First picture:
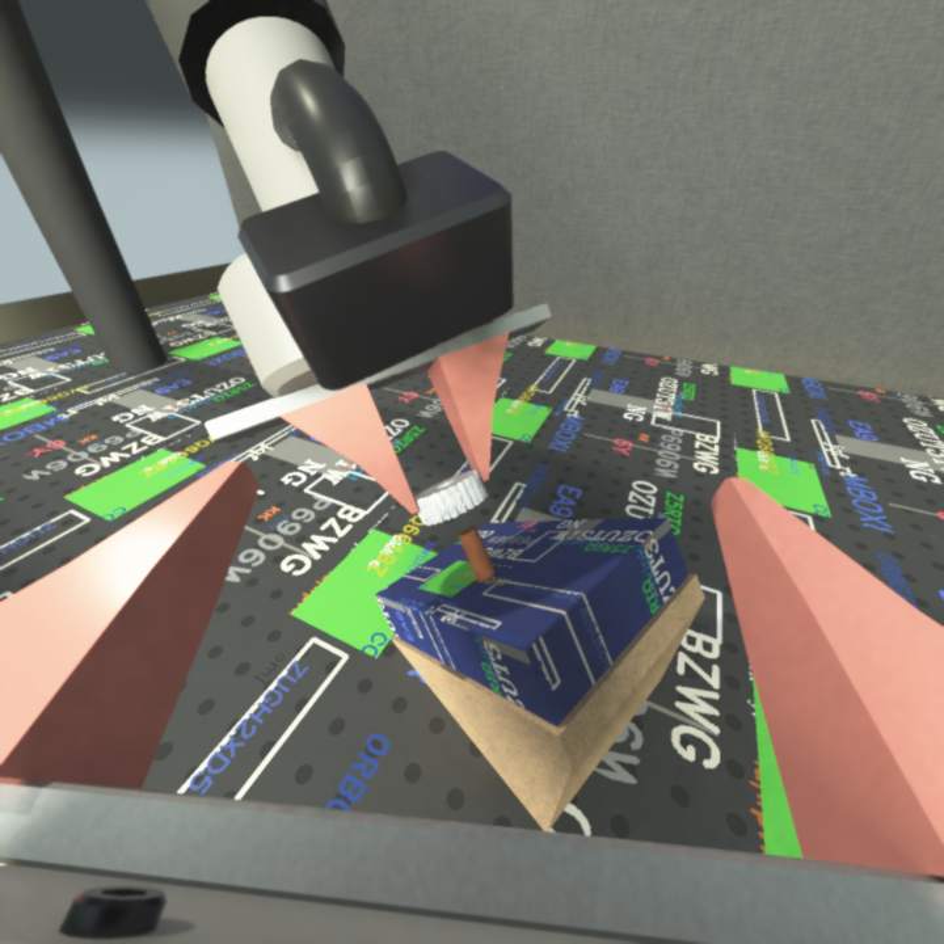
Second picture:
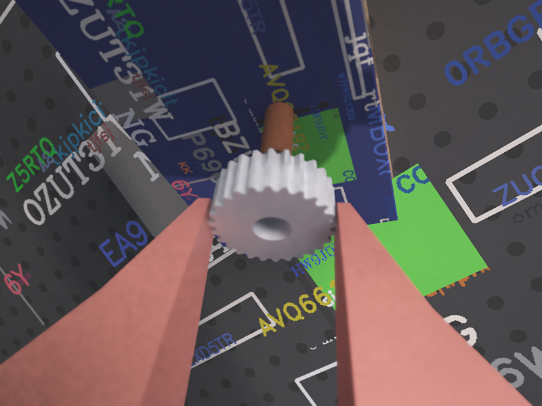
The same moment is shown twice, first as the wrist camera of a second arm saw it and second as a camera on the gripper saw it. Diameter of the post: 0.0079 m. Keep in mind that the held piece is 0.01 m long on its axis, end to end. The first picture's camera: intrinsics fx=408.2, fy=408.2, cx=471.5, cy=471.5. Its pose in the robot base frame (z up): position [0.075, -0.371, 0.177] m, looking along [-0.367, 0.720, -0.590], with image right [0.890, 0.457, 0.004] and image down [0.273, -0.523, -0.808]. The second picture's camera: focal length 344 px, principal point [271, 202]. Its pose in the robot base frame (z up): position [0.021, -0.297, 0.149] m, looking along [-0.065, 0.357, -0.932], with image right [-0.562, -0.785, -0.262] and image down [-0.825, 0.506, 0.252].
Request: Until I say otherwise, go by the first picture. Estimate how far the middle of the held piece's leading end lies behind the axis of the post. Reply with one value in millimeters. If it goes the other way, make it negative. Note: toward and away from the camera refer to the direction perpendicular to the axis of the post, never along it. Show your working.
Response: The first picture: leading end at [455, 508], post at [467, 531]
The second picture: leading end at [274, 193], post at [275, 160]
Let g be the gap along the axis, d the offset away from the first picture's camera, and s the offset to the right in the first picture
s ≈ -0.6 mm
In the first picture it looks 9.4 mm out along the axis: 0.97 g + 0.25 d = 9.4
In the second picture it looks 7.4 mm out along the axis: 0.68 g + 0.73 d - 0.06 s = 7.4
Solving: g = 9.3 mm, d = 1.4 mm
Answer: 1.4
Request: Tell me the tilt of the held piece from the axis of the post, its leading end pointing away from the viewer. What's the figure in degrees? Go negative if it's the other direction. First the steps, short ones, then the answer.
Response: If it were straight, the held piece would be seen about 79° from end-on
It's seen about 79° from end-on
Its tail end leans 79 - 79 = 0°
Answer: 0
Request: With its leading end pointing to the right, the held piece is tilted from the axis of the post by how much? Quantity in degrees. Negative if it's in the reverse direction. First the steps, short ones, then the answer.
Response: Leading end at [455, 508]
10 mm back along its center line: [444, 484]
If it were straight, that would be at [444, 484]
The difference has a component of 0.4 px to the left
At about 2.7 px/mm, that's 0.4 / 2.7 = 0.1 mm
Its tail end leans asin(0.1 / 10) = 1° that way, so its leading end points to the right
Answer: 1
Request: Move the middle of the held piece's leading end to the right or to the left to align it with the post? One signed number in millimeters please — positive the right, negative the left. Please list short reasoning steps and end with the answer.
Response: Leading end at [455, 508], post at [467, 531]
Gap along the axis ≈ 9.4 mm
Pushed straight on, it lands at [465, 531]
Its miss has a component of 1.6 px to the left
Scale that way ≈ 2.66 px/mm
Offset = 1.6 / 2.66 = 0.6 mm
Answer: 0.6
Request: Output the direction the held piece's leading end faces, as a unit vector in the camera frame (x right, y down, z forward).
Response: [0.40, 0.91, 0.13]
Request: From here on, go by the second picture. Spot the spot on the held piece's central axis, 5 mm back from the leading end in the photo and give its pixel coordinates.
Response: [273, 210]
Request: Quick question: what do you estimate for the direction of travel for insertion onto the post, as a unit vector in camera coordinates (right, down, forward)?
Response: [0.07, -0.76, 0.64]
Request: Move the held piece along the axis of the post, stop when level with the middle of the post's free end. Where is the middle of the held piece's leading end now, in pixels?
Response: [277, 164]
